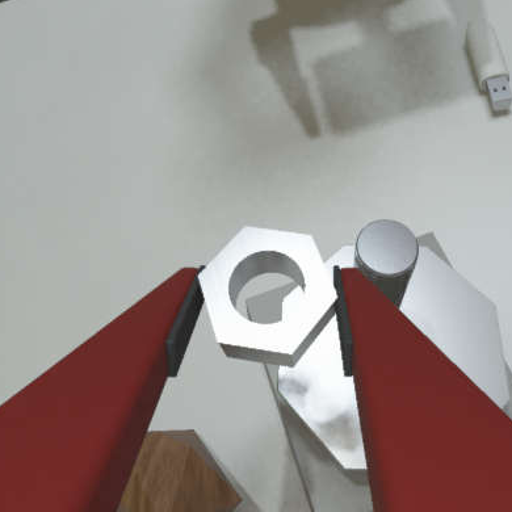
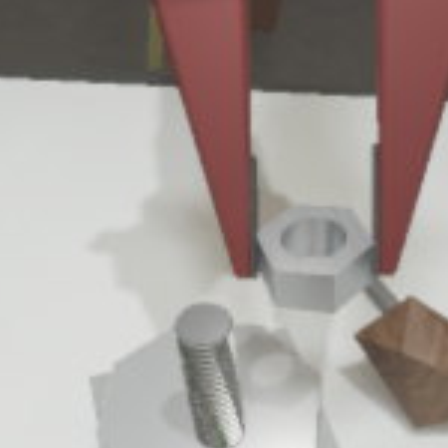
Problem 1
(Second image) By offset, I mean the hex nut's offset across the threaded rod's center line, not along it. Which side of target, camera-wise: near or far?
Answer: Far.
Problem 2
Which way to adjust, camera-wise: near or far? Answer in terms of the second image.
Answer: Near.
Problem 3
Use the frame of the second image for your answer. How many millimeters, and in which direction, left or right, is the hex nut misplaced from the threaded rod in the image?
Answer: 29.7 mm, right
